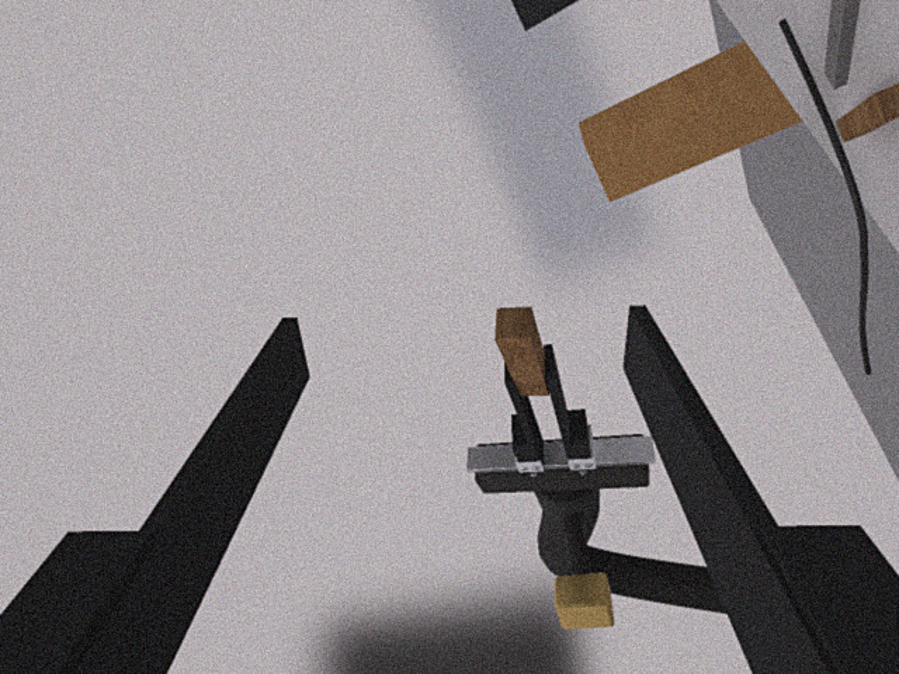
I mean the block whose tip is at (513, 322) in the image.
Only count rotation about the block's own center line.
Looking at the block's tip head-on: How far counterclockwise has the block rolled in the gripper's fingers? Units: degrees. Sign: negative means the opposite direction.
-5
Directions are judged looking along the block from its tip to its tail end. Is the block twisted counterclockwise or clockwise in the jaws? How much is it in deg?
clockwise, 5 degrees
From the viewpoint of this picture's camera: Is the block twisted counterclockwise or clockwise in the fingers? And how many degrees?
clockwise, 5 degrees
